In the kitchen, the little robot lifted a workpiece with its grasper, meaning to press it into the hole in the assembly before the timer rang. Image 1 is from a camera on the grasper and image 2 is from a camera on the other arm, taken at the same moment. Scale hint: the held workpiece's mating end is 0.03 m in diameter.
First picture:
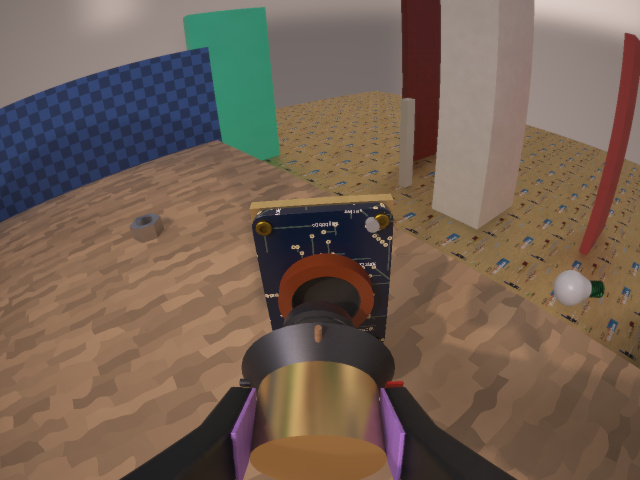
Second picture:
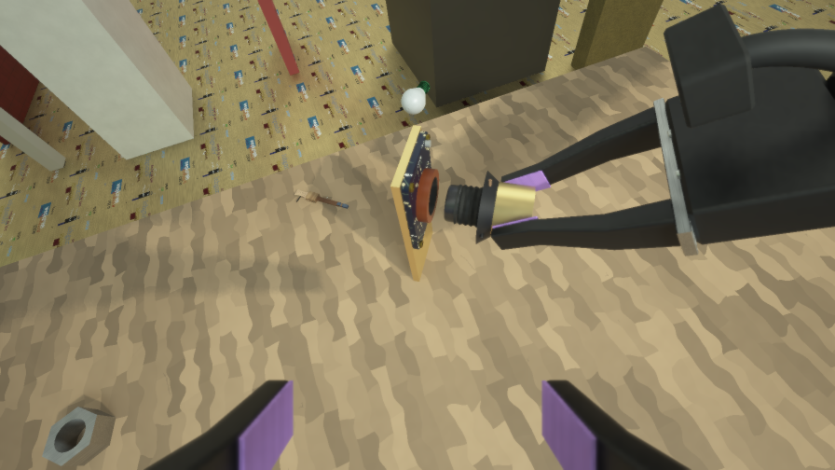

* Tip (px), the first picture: (318, 325)
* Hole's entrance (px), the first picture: (326, 303)
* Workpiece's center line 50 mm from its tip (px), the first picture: (318, 428)
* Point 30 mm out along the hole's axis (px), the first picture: (328, 354)
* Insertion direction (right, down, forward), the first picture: [-0.02, -0.56, 0.83]
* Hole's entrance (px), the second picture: (433, 196)
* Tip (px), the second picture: (447, 202)
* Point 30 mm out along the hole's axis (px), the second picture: (470, 201)
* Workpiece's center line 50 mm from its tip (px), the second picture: (511, 212)
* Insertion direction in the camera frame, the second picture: [-0.97, -0.16, 0.21]
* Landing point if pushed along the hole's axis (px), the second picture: (432, 200)
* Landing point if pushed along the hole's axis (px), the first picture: (317, 305)

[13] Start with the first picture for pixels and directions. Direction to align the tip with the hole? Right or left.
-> Right

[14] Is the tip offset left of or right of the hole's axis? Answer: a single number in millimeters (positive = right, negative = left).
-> -3.8

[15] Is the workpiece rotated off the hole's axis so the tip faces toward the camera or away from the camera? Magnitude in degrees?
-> Away, 1 degree
